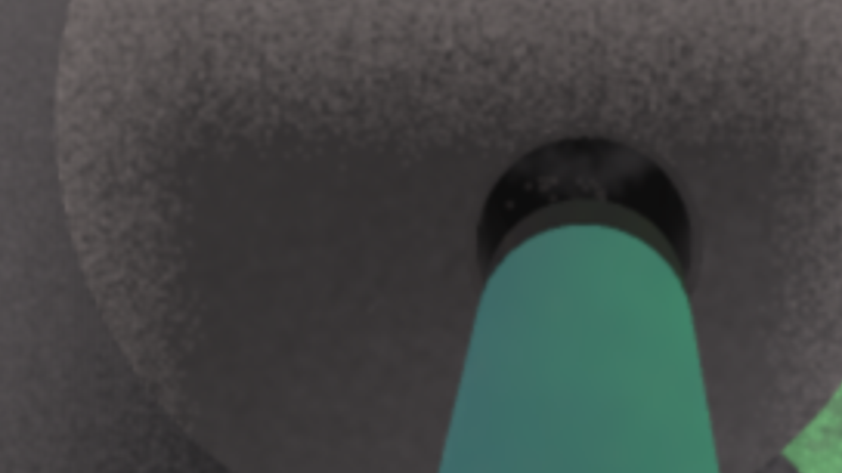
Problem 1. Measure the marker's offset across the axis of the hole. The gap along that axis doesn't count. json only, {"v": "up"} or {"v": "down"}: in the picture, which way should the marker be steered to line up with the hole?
{"v": "up"}
